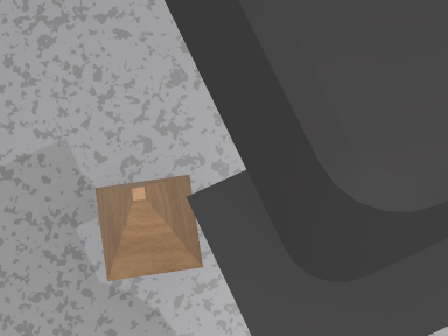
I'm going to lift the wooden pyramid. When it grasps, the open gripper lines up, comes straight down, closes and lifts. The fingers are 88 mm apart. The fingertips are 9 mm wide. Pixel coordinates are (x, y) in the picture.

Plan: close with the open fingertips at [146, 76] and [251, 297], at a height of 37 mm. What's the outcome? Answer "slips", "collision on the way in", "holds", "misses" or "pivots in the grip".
misses
